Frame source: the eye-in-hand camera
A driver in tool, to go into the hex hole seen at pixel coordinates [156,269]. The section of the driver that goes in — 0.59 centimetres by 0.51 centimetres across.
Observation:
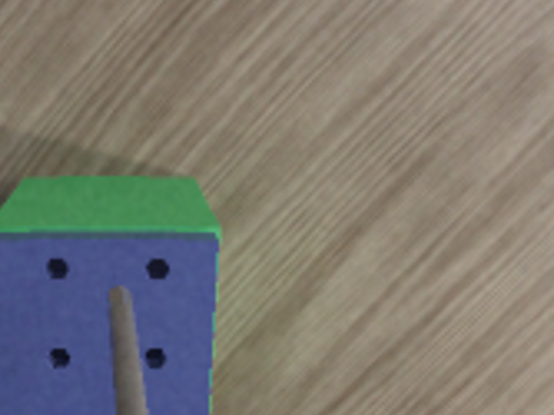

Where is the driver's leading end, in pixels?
[118, 295]

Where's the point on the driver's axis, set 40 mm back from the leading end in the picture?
[128, 386]

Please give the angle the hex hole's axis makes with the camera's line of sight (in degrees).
15 degrees

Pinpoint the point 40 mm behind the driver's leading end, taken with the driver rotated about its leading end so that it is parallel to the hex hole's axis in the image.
[117, 353]

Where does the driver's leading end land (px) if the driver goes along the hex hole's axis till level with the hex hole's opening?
[119, 268]

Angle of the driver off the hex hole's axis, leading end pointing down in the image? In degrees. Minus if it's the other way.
-10

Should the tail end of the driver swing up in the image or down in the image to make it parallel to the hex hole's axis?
up

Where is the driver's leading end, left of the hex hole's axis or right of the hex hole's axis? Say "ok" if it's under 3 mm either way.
left

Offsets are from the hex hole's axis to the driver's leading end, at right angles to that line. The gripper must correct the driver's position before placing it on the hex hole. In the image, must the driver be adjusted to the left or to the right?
To the right

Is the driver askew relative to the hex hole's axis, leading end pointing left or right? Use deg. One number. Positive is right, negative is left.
-3

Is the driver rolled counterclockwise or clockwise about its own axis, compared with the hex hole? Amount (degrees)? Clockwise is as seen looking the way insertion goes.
Unclear from this view: somewhere between 11 degrees counterclockwise and 48 degrees counterclockwise. A closer look or another angle would help.
